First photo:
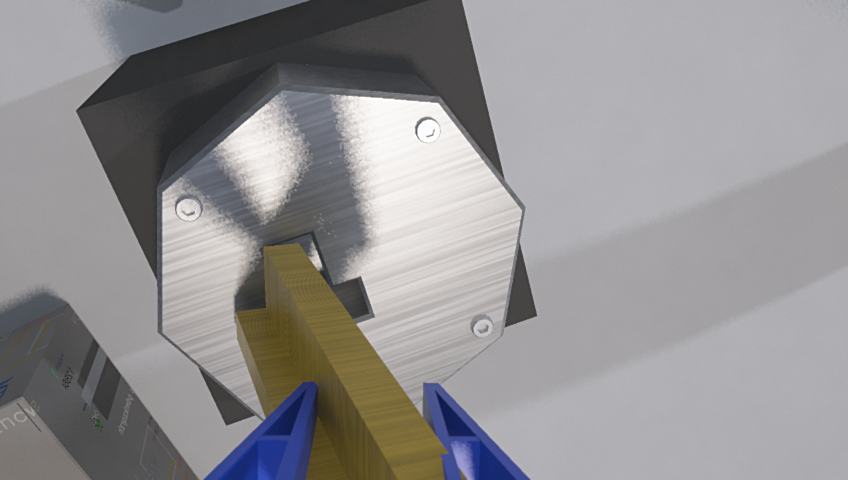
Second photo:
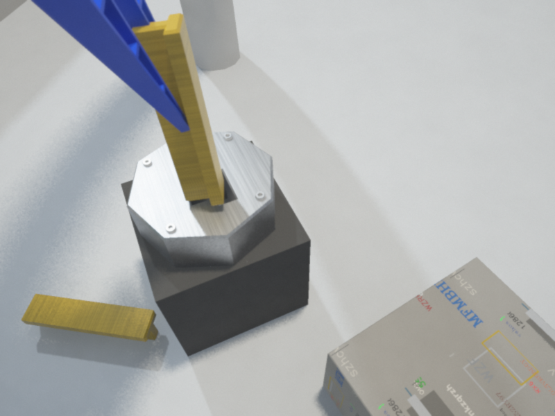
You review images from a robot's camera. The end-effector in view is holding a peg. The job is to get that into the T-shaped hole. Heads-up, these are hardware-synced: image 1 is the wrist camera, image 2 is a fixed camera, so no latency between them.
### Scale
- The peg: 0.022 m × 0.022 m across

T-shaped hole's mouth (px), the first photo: (305,288)
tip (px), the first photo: (281,287)
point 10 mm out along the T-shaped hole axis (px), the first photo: (308,307)
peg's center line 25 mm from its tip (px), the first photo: (306,332)
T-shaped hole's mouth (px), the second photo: (209,190)
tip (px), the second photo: (205,195)
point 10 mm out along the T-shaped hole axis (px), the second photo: (206,179)
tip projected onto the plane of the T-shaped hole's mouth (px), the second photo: (206,198)
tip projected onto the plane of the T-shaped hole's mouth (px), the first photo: (281,283)

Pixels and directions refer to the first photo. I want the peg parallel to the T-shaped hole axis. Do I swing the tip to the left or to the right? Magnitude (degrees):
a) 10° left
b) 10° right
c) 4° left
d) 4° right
b

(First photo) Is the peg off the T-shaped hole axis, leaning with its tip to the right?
no

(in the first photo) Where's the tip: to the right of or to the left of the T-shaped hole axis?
left

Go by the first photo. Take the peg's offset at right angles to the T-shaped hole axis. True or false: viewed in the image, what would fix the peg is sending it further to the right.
True

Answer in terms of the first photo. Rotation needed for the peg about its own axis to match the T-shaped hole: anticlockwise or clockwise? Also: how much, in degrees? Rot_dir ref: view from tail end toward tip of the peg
18° anticlockwise

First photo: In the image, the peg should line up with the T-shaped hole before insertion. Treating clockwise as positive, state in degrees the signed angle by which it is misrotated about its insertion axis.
+18°

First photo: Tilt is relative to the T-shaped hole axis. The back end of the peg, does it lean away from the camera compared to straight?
No

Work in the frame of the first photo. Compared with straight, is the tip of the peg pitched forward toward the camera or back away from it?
The tip is pitched back away from the camera.

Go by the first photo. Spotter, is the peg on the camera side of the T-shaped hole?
Yes

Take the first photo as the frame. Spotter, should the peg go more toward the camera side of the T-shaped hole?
No
